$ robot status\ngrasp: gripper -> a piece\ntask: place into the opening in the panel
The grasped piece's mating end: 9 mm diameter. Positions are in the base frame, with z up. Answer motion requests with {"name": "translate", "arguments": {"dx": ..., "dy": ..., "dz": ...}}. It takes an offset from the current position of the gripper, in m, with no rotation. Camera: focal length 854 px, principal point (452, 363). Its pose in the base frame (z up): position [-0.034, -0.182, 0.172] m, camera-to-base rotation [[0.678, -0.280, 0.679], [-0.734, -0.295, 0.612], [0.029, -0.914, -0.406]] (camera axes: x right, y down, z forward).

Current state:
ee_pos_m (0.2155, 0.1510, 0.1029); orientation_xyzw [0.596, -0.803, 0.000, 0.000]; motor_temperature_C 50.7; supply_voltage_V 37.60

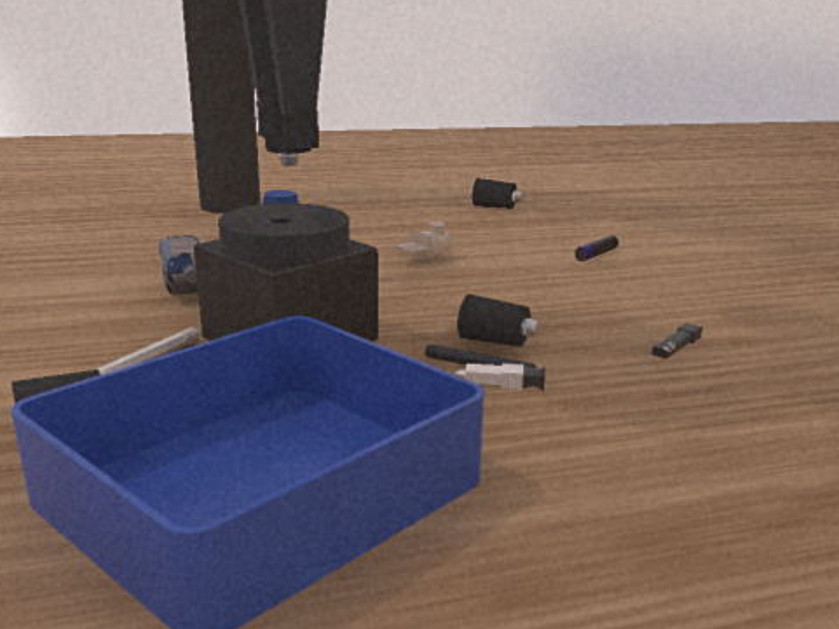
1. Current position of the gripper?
(0.2155, 0.1510, 0.1029)

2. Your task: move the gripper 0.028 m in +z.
{"name": "translate", "arguments": {"dx": 0.0000, "dy": 0.0000, "dz": 0.0280}}
